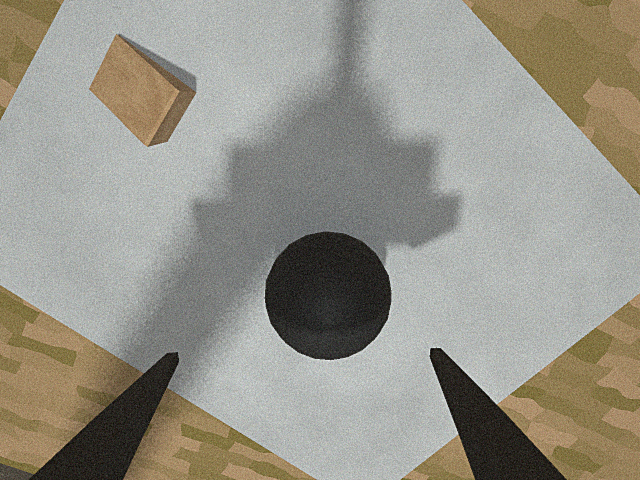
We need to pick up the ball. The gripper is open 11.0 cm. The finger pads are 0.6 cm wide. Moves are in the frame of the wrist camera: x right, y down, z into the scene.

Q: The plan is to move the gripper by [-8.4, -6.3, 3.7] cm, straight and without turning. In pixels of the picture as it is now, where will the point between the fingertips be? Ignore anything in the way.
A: [150, 214]

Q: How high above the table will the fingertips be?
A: 2.4 cm

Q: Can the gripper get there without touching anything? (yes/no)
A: no

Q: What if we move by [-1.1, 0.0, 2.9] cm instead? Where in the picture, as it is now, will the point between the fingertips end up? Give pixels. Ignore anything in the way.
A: [285, 337]

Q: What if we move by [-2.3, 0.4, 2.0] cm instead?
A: [258, 350]

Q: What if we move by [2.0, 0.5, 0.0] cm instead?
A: [348, 365]

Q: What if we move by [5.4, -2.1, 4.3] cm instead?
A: [405, 293]

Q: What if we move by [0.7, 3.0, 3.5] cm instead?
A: [319, 391]

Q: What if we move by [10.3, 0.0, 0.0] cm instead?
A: [539, 354]
